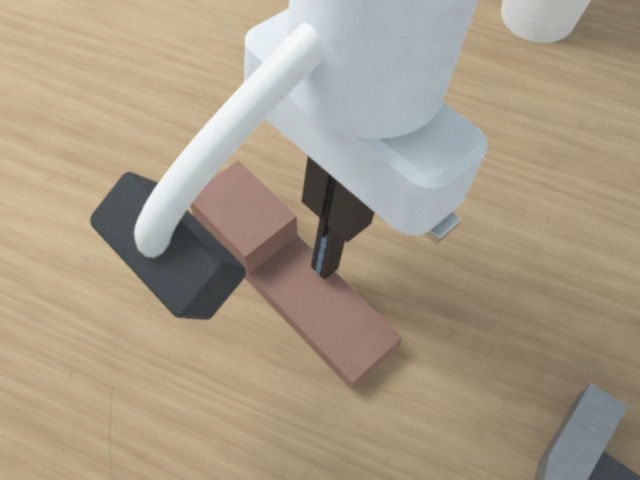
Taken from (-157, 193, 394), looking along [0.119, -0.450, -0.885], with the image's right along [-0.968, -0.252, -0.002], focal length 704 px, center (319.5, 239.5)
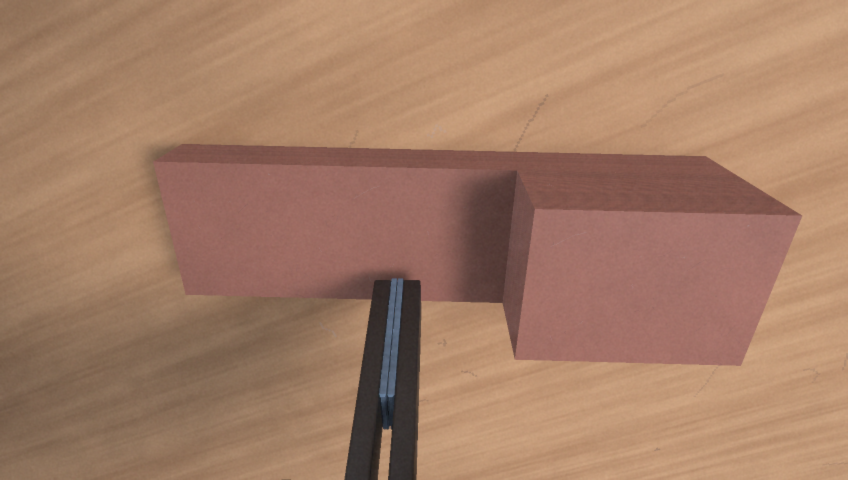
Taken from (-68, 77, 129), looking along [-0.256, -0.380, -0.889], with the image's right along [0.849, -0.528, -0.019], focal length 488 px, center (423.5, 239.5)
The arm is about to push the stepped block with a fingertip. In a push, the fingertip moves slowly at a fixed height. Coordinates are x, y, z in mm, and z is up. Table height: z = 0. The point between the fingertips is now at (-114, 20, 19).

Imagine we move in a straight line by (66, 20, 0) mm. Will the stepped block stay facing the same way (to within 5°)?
No

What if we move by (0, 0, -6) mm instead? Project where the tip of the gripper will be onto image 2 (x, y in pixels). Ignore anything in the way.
(400, 282)

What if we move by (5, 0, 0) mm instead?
(412, 287)

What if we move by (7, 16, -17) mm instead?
(393, 211)

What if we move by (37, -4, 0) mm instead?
(529, 242)
